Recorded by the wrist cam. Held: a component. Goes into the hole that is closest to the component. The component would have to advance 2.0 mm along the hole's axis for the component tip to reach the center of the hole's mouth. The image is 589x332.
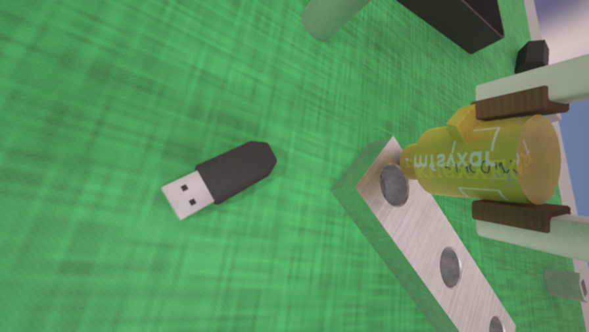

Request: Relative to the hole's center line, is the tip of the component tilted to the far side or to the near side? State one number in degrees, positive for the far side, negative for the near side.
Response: +8
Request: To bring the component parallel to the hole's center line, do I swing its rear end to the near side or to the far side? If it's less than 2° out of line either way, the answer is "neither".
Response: Far side
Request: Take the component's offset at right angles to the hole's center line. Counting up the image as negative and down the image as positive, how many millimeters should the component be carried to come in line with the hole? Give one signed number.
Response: +9.9 mm
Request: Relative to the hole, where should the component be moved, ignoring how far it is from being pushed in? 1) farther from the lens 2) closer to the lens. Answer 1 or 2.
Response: 2
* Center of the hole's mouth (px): (395, 184)
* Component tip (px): (411, 161)
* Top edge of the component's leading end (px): (410, 144)
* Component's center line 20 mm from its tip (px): (451, 161)
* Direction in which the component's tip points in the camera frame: [-0.40, 0.00, 0.92]
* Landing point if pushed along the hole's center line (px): (408, 162)
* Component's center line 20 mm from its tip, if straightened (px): (453, 153)
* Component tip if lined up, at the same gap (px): (398, 184)
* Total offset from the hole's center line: 17.6 mm
